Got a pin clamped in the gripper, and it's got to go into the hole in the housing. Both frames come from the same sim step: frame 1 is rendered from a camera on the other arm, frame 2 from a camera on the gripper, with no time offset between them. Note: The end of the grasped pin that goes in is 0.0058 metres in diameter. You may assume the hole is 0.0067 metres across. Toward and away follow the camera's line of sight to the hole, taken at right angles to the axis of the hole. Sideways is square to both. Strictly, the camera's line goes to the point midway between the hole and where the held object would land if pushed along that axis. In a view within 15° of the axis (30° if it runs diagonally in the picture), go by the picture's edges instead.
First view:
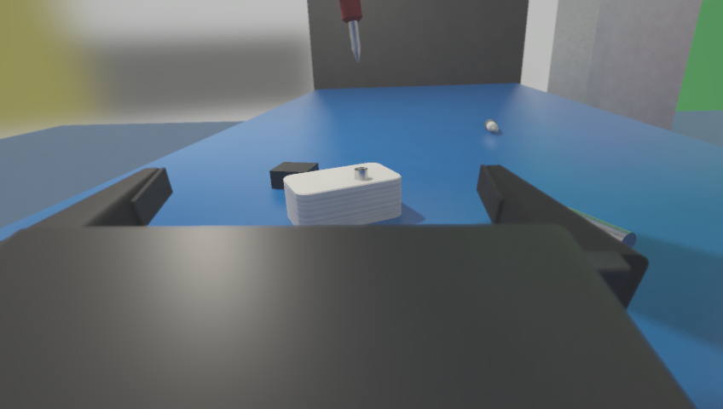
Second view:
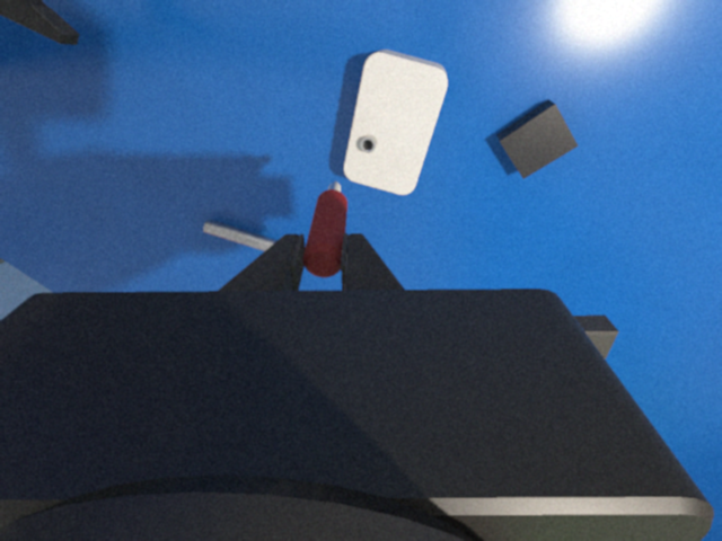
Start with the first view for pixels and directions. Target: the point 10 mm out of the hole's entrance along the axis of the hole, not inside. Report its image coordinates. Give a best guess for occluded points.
(360, 155)
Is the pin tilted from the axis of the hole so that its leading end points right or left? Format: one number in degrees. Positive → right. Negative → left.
5.8
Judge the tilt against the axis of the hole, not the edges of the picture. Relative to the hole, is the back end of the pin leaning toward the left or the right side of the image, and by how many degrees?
Toward the left side, 5.8 degrees
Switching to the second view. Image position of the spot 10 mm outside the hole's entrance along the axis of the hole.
(365, 149)
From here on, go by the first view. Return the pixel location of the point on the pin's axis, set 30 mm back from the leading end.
(351, 14)
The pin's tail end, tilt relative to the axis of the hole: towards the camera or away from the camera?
away
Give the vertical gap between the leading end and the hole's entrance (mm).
74.1 mm
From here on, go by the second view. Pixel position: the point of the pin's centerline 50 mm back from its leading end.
(328, 227)
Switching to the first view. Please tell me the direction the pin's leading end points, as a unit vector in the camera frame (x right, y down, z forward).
[0.14, 0.96, 0.23]
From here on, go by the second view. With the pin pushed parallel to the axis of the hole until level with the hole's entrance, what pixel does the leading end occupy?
(361, 142)
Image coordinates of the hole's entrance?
(368, 145)
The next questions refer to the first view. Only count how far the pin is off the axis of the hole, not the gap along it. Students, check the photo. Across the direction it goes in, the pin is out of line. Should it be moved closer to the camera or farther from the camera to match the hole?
Farther
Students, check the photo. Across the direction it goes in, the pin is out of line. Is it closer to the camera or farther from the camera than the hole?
Closer
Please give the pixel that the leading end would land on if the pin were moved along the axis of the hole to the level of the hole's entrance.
(362, 170)
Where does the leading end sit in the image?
(358, 62)
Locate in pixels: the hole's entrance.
(360, 169)
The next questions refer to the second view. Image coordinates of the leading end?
(335, 181)
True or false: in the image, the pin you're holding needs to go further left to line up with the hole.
False
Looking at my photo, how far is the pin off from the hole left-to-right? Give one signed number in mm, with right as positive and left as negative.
-4.8 mm
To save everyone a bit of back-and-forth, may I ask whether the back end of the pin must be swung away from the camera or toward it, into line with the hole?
Away
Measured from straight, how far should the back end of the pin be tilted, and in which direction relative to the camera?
5.2°, away from the camera
